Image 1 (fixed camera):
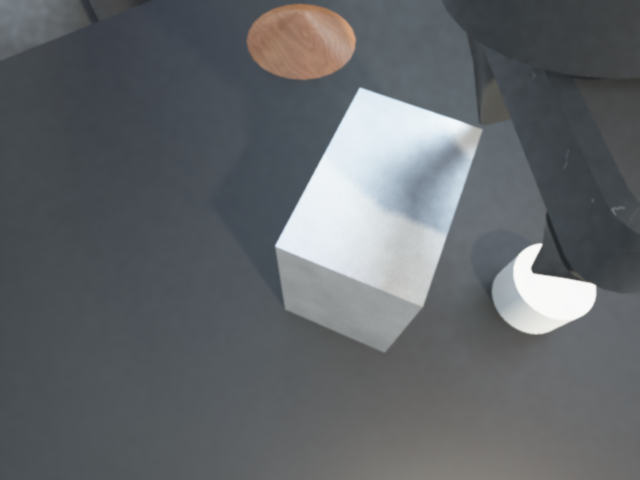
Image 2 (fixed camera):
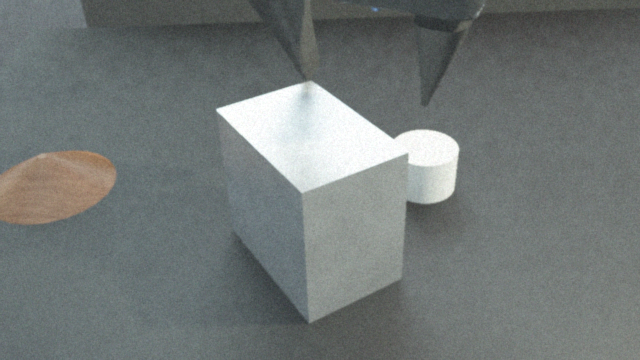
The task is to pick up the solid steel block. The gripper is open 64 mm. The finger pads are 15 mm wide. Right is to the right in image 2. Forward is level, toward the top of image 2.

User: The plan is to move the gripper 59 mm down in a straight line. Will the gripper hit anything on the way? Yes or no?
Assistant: Yes
